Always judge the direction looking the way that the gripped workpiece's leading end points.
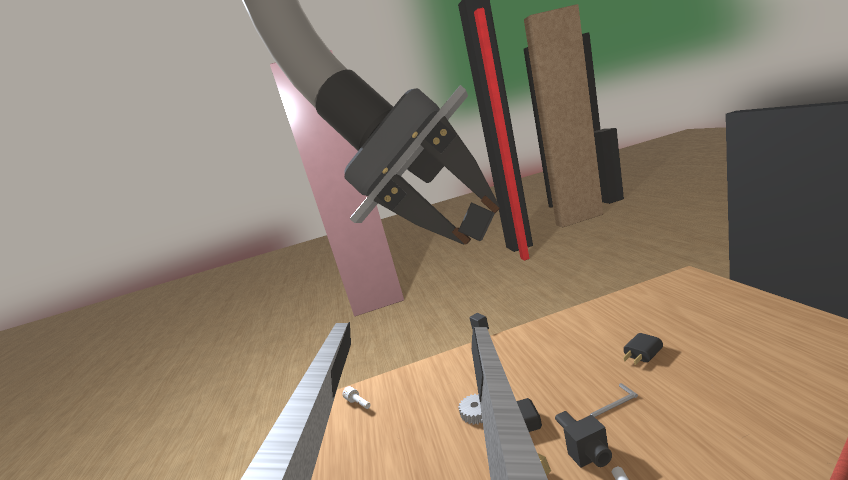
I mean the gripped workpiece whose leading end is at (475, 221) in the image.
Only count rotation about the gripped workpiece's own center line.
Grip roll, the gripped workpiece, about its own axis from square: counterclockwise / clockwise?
clockwise
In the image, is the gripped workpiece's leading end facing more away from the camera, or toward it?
toward
